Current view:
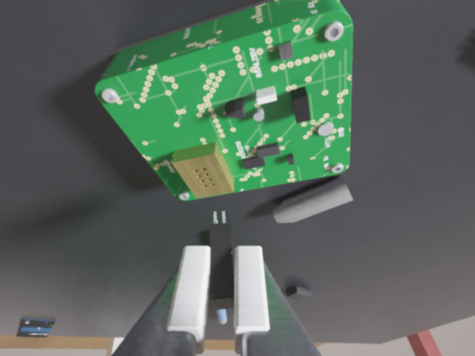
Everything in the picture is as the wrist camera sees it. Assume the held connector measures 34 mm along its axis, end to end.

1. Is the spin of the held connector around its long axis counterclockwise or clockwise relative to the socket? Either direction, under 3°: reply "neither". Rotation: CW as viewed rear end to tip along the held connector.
Clockwise
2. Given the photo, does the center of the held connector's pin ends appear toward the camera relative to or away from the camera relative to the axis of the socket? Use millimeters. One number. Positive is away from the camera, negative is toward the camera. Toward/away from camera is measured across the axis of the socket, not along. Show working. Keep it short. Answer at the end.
Tip at [219, 218], socket at [204, 178]
Gap along the axis ≈ 15.3 mm
Pushed straight in, it lands at [221, 190]
Its miss has a component of 10.5 px away from the camera
Scale that way ≈ 1.4 px/mm
Offset = 10.5 / 1.4 = 7.5 mm
Answer: 7.5
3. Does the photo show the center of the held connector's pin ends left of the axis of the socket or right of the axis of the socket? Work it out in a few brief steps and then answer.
Tip at [219, 218], socket at [204, 178]
Gap along the axis ≈ 15.3 mm
Pushed straight in, it lands at [221, 190]
Its miss has a component of 17.6 px right
Scale that way ≈ 2.24 px/mm
Offset = 17.6 / 2.24 = 7.9 mm
Answer: Right
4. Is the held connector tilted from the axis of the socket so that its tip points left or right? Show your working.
Tip at [219, 218]
30 mm back along its center line: [223, 292]
If it were straight, that would be at [215, 291]
The difference has a component of 7.5 px right
At about 2.83 px/mm, that's 7.5 / 2.83 = 2.7 mm
Its rear end leans asin(2.7 / 30) = 5° that way, so its tip points left
Answer: Left
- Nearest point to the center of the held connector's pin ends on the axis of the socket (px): [201, 207]
